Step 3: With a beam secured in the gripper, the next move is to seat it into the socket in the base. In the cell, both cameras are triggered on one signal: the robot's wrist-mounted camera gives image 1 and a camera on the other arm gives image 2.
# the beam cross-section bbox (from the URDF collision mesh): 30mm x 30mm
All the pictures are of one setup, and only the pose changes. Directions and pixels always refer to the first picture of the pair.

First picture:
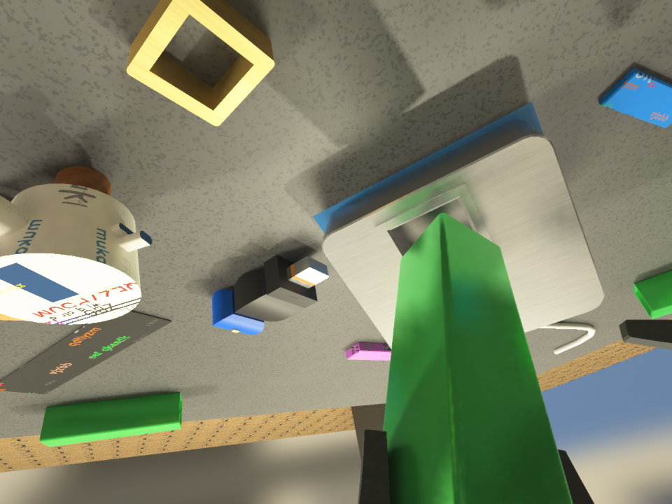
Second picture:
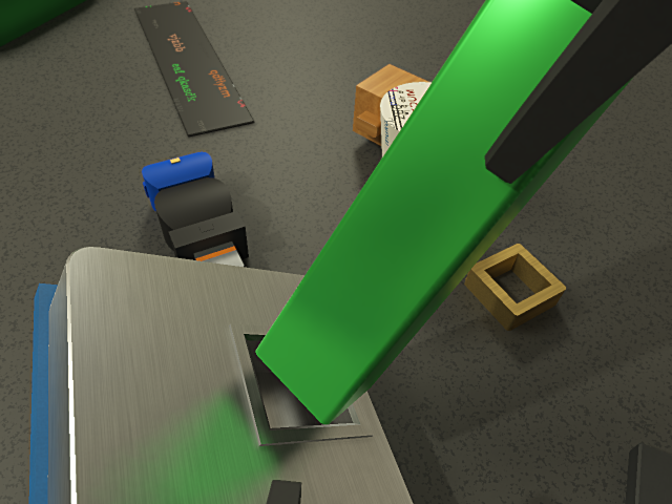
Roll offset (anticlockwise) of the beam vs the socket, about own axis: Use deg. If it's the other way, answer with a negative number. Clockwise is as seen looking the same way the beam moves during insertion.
29
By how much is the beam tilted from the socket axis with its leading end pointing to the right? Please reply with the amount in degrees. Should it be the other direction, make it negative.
6
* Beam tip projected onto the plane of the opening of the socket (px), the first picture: [445, 243]
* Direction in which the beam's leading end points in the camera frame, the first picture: [0.19, -0.54, 0.82]

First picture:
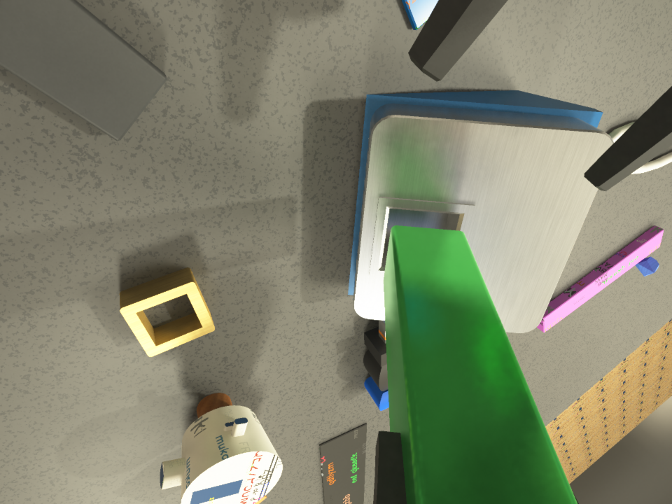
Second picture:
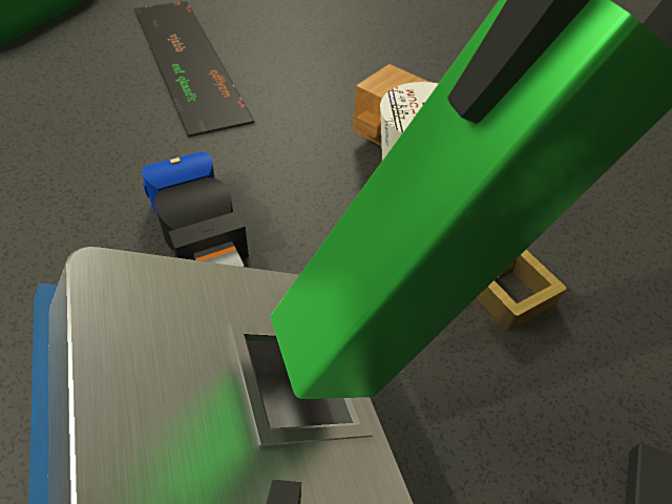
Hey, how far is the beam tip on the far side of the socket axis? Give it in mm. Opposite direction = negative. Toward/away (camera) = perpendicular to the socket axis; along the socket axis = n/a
0.0
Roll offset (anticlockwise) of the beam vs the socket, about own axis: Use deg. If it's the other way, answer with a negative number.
0
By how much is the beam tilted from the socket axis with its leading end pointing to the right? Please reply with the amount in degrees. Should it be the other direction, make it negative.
0
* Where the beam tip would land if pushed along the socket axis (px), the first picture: [418, 243]
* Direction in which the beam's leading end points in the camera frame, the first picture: [0.08, -0.52, 0.85]

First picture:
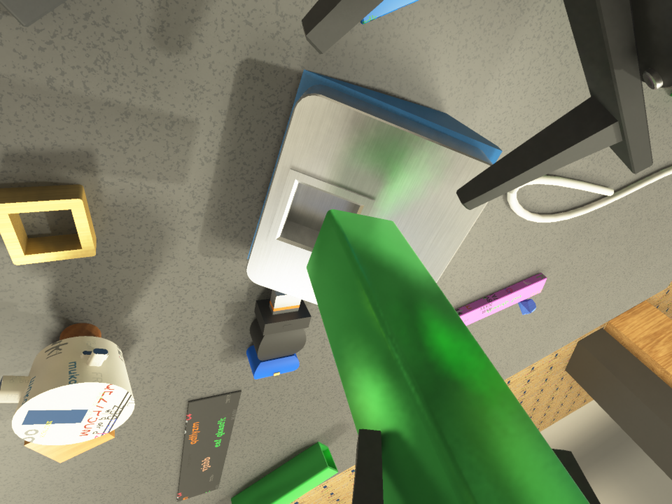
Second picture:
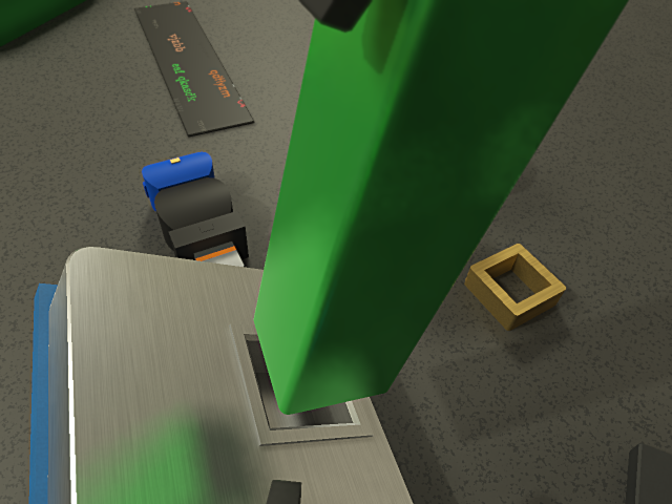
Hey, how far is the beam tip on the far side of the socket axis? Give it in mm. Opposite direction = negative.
-6.8
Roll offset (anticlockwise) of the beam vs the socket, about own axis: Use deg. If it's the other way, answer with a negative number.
1
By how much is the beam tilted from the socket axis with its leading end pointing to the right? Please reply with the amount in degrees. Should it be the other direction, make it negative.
-19
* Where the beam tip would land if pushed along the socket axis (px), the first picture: [353, 215]
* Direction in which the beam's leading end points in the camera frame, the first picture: [-0.25, -0.58, 0.78]
